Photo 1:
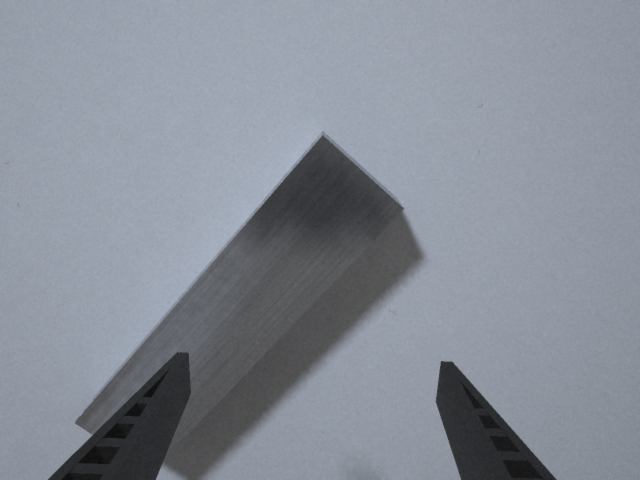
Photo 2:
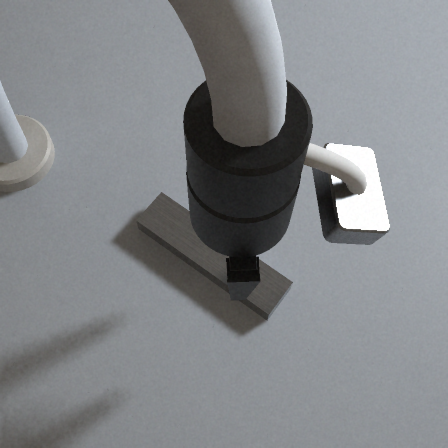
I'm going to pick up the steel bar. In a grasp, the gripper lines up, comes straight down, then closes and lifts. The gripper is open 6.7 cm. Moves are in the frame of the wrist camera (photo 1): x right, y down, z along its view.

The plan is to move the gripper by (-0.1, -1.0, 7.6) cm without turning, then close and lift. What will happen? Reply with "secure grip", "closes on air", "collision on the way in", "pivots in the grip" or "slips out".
collision on the way in

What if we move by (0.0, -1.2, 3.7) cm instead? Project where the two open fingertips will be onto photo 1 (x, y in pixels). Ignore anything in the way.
(219, 309) and (411, 316)

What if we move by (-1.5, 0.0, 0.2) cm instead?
(136, 370) and (380, 379)
